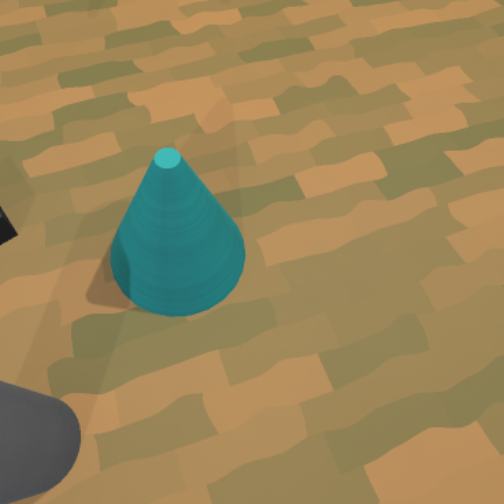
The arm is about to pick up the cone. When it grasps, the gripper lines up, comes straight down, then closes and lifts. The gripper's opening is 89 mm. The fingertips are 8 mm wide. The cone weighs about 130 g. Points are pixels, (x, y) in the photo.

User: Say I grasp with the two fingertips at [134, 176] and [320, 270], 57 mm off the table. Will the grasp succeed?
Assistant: Yes
